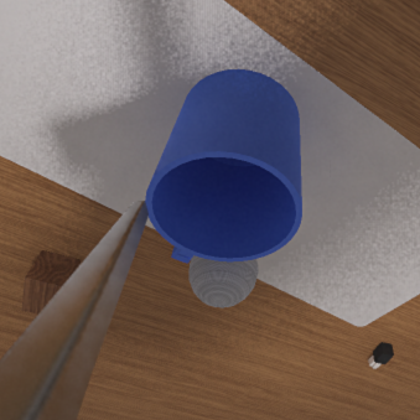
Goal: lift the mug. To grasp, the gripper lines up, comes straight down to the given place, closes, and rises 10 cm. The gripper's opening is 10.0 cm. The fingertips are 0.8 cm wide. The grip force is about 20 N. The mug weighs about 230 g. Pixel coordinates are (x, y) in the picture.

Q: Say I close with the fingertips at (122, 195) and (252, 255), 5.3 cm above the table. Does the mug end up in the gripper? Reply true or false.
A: true
